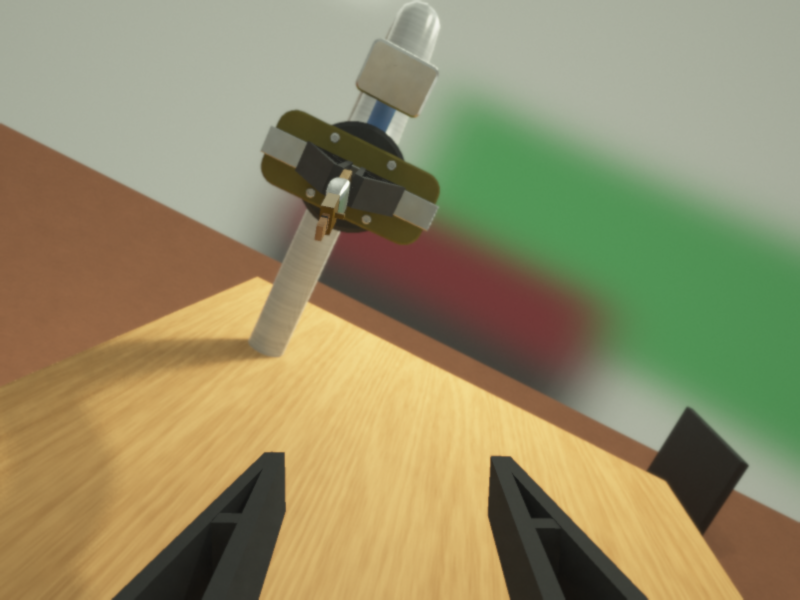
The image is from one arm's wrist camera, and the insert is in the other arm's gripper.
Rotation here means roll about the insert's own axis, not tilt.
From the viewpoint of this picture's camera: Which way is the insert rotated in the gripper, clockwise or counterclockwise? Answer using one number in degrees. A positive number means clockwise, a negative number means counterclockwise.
-14
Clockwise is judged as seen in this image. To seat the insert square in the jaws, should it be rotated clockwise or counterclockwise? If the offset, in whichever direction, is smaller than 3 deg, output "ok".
Clockwise
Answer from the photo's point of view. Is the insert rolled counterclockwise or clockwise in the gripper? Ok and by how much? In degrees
14 deg counterclockwise
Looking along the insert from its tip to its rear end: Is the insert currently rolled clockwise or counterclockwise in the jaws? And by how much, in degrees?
14 deg counterclockwise
